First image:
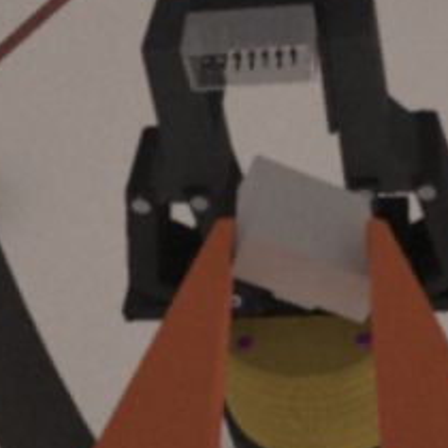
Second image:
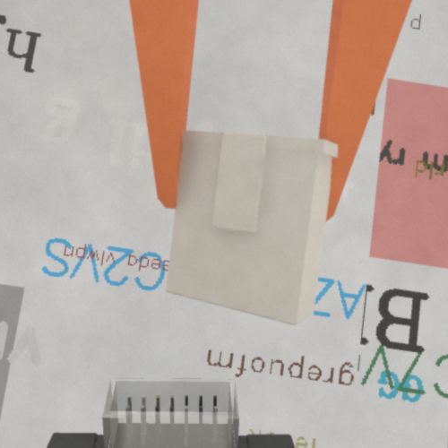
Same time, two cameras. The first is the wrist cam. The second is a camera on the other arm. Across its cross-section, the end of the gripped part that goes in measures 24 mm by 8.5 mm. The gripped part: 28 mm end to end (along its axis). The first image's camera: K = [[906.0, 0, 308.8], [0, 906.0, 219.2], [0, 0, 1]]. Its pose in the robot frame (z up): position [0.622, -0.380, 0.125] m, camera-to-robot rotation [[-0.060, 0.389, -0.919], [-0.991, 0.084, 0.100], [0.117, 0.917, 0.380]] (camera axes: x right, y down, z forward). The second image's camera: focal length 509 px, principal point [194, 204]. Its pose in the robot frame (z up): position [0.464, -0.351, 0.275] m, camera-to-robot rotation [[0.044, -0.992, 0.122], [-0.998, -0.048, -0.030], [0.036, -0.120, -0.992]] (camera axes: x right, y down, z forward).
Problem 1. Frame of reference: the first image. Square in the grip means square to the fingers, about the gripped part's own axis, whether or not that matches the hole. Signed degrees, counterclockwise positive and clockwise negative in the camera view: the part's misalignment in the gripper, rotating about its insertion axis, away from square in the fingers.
-25°
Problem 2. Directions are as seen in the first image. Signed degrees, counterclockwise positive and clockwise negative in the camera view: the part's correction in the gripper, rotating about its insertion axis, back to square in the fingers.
25°
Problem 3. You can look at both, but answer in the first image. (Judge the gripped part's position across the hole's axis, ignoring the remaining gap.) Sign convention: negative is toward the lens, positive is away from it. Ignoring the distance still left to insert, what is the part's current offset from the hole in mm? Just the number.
6
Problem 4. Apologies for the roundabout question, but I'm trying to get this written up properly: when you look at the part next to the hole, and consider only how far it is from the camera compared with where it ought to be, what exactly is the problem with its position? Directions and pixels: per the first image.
It's too far from the camera
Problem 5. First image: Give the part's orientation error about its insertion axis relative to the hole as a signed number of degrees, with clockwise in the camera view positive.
32°
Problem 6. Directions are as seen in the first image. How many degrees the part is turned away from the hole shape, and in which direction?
32° clockwise
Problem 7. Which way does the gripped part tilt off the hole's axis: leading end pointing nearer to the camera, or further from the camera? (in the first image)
further
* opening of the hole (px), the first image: [249, 68]
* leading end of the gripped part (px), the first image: [303, 192]
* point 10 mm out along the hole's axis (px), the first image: [245, 101]
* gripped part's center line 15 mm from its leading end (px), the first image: [305, 235]
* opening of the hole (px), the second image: [171, 395]
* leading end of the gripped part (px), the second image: [237, 304]
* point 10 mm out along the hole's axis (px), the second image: [171, 355]
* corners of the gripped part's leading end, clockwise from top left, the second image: [165, 292], [190, 286], [313, 316], [295, 326]
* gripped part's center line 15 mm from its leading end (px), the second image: [248, 217]
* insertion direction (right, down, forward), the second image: [-0.01, 0.93, 0.36]
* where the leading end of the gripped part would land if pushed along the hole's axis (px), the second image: [231, 428]
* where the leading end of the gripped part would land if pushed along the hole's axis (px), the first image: [309, 95]
